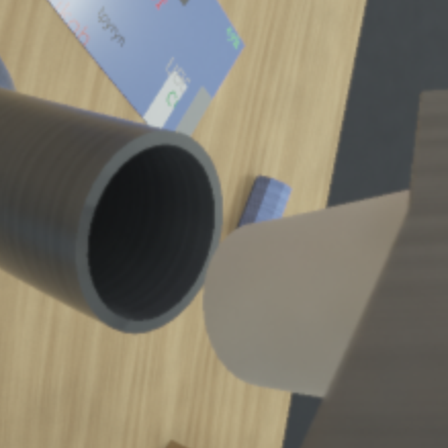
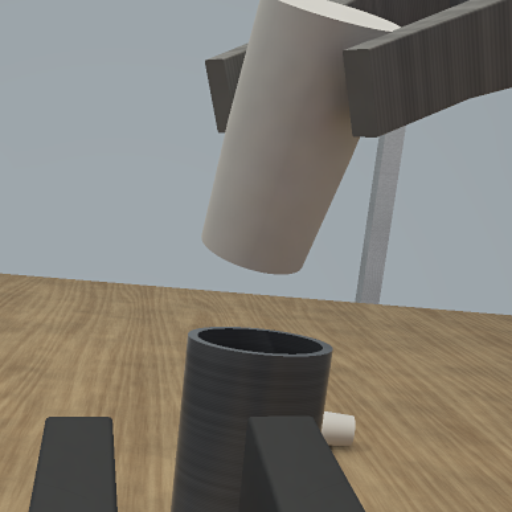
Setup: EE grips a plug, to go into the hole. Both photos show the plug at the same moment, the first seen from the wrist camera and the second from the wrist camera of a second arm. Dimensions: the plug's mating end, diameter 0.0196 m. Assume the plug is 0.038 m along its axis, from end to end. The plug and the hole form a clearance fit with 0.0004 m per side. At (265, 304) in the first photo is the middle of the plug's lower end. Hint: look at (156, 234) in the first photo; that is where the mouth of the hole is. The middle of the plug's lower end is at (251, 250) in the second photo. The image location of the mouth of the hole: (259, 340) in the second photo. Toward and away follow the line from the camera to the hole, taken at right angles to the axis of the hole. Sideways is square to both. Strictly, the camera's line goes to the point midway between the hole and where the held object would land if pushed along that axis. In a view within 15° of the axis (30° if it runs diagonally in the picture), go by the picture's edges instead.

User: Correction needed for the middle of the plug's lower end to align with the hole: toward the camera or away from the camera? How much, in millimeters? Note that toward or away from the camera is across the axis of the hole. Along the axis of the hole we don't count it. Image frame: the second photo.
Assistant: toward, 3.7 mm
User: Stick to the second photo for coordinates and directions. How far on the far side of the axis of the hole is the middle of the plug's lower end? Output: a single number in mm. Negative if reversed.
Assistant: 3.7
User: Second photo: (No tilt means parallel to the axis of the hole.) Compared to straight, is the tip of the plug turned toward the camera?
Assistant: No
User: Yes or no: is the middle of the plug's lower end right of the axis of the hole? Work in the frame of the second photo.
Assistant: no
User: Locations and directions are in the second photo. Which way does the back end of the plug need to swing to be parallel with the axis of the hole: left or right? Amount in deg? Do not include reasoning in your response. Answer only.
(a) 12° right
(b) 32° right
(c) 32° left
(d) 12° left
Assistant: d
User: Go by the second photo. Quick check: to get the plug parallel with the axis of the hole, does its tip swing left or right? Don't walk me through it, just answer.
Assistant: right
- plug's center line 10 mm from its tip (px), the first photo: (342, 302)
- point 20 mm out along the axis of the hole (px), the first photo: (308, 283)
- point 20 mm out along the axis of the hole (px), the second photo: (274, 216)
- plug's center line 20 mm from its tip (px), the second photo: (292, 130)
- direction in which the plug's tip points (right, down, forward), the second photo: [-0.23, 0.82, 0.52]
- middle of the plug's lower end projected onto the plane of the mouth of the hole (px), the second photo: (242, 334)
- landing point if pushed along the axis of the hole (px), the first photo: (165, 268)
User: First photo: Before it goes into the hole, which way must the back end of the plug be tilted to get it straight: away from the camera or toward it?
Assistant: The back end must be tilted 14° away from the camera.
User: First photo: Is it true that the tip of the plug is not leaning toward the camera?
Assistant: Yes
